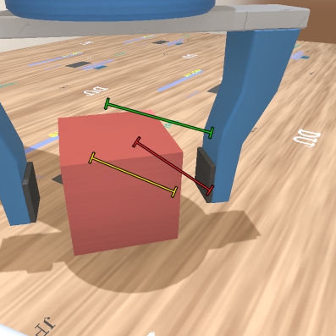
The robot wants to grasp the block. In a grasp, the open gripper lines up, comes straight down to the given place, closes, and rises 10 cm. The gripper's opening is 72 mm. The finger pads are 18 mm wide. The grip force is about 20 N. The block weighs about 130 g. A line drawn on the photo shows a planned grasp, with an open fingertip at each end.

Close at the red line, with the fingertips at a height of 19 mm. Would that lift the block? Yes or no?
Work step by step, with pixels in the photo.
Open fingertips: (136, 142) and (209, 190)
Way in: clear.
The fingers overlap it by 31 mm from their tips.
They only catch its edge, so the first finger pushes it aside.
Answer: No
